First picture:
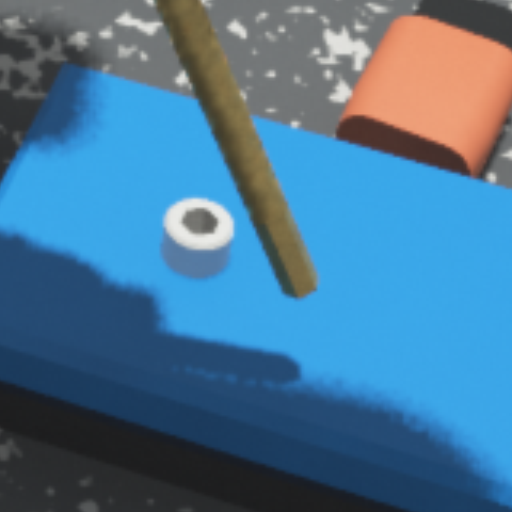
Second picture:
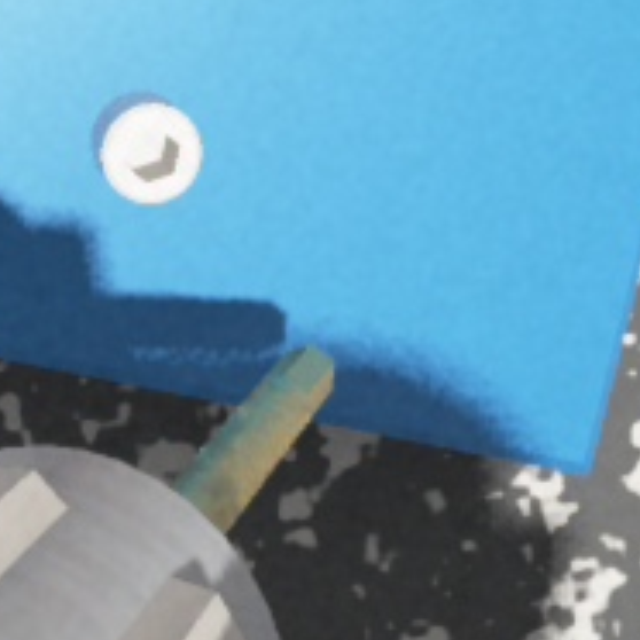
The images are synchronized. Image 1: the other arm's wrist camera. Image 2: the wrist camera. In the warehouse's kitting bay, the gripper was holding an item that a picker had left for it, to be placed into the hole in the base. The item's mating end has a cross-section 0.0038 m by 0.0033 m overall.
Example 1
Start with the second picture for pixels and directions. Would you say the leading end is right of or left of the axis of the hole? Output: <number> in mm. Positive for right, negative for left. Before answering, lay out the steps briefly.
Leading end at x=309, y=369, hole at x=152, y=154
Gap along the axis ≈ 6.8 mm
Pushed straight in, it lands at x=282, y=337
Its miss has a component of 132.2 px right
Scale that way ≈ 13.91 px/mm
Offset = 132.2 / 13.91 = 9.5 mm
So: 9.5
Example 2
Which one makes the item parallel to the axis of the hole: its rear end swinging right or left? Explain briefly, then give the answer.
Leading end at x=309, y=369
30 mm back along its center line: x=206, y=497
If it were straight, that would be at x=467, y=560
The difference has a component of 243.1 px left
At about 18.1 px/mm, that's 243.1 / 18.1 = 13.4 mm
Its rear end leans asin(13.4 / 30) = 27° that way, so its leading end points right
So: Right
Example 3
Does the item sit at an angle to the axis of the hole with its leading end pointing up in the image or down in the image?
Down
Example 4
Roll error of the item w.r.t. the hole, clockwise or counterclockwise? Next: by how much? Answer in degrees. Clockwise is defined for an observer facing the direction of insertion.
Counterclockwise, 9°
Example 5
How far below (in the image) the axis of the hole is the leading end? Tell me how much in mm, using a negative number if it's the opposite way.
13.4
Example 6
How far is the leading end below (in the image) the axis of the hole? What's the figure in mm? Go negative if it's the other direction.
13.4
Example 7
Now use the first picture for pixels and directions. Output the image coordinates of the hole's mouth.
x=200, y=221
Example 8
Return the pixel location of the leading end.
x=301, y=287
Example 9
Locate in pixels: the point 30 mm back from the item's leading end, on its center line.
x=194, y=39
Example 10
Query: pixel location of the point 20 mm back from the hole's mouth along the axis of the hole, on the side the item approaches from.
x=224, y=76
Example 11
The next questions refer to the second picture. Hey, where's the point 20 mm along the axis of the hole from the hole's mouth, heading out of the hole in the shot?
x=220, y=233
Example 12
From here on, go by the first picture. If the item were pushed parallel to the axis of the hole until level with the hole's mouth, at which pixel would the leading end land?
x=291, y=333
